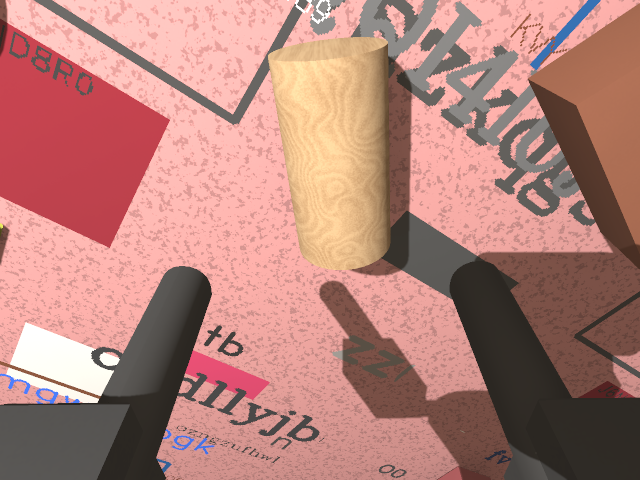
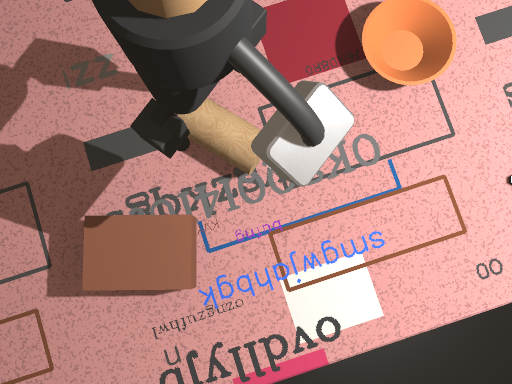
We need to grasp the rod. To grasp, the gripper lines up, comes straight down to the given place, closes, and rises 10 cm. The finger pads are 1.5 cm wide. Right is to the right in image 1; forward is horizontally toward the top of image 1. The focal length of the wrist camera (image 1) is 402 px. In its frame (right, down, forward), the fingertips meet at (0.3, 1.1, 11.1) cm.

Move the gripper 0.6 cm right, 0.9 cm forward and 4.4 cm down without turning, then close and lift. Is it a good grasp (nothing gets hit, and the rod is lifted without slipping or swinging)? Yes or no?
No
